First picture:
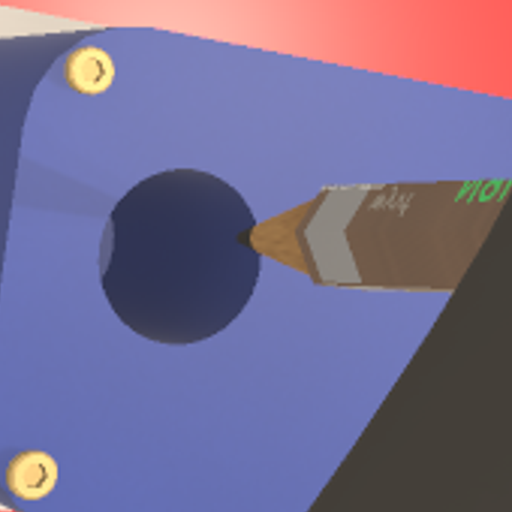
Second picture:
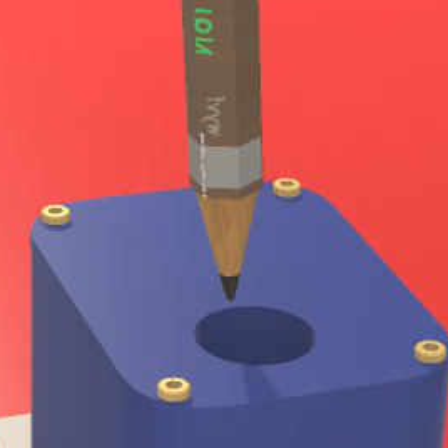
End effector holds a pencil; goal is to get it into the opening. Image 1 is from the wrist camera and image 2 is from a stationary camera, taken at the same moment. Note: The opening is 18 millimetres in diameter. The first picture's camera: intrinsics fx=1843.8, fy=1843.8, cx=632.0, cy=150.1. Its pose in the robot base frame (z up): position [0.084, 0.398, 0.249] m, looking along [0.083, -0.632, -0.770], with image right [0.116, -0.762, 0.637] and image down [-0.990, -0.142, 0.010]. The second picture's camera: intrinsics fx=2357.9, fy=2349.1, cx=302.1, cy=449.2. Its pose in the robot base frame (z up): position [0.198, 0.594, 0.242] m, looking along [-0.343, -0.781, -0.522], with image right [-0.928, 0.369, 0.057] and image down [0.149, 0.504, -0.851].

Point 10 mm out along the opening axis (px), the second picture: (258, 274)
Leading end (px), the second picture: (230, 299)
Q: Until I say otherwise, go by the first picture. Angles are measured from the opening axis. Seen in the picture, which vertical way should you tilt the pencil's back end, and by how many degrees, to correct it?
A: Down, 3°
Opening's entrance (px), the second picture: (255, 335)
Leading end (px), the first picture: (240, 238)
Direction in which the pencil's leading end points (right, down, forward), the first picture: [-0.69, 0.03, 0.72]
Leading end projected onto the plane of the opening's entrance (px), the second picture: (229, 324)
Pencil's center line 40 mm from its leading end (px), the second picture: (221, 39)
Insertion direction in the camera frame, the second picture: [-0.06, 0.85, 0.52]
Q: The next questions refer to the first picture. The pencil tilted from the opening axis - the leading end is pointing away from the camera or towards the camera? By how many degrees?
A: Towards, 4°
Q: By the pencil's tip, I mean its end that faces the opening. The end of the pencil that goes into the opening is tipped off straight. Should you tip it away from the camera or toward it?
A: away
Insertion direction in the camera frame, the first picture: [-0.64, -0.01, 0.77]
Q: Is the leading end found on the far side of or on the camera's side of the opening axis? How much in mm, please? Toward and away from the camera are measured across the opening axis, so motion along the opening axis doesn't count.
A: Far side, 4.0 mm
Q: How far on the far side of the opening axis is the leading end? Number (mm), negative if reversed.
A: 4.0
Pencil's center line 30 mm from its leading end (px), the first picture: (419, 238)
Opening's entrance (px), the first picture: (182, 256)
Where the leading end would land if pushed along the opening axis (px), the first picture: (220, 236)
